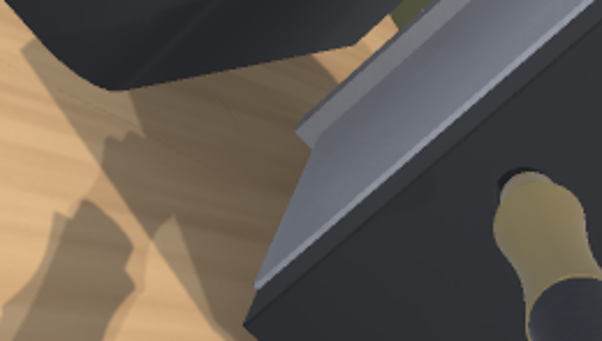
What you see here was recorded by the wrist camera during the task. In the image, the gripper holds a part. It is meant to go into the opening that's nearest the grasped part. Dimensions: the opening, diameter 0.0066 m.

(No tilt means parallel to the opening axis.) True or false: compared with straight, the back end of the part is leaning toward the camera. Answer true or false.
false
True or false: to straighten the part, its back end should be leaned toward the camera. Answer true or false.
true
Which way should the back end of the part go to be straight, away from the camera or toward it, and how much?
Toward the camera, 2 degrees.
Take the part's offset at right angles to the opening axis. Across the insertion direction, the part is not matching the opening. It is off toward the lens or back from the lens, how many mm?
Toward the lens, 3.6 mm.
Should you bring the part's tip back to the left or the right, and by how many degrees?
The right, 10°
